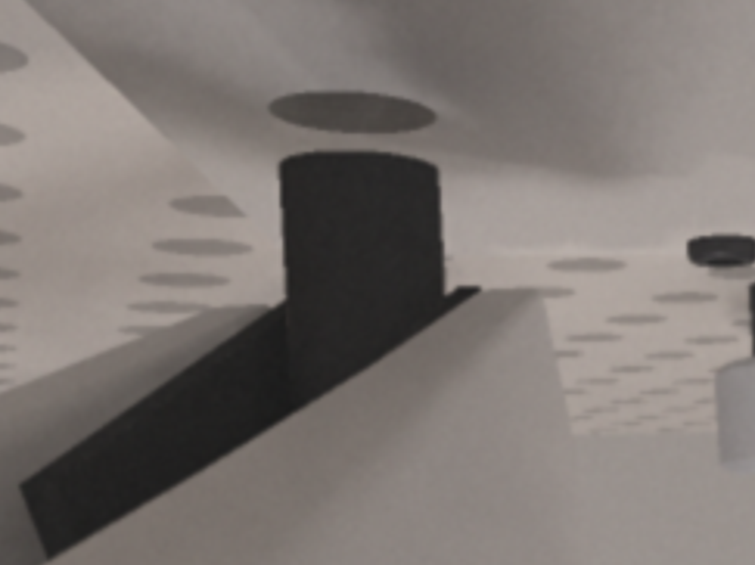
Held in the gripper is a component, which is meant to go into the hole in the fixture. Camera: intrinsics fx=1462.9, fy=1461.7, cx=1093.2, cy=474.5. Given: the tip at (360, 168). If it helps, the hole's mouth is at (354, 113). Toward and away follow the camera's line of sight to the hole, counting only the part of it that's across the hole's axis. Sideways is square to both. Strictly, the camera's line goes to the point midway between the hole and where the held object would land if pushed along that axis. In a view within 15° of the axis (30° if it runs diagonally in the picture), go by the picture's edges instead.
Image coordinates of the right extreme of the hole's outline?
(436, 117)
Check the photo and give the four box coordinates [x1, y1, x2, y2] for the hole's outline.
[267, 90, 436, 134]
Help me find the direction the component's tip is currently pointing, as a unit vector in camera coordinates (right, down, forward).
[-0.07, -1.00, 0.03]
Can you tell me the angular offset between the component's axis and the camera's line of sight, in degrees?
76.0
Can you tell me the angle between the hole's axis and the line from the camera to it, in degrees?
74.2
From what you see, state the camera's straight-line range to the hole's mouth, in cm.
9.7 cm
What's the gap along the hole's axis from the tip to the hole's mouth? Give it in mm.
3.2 mm
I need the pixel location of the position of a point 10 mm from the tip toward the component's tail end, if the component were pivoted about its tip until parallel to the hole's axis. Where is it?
(370, 341)
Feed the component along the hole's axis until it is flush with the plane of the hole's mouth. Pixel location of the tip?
(357, 113)
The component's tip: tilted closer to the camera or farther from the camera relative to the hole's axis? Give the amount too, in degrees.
0.0 deg
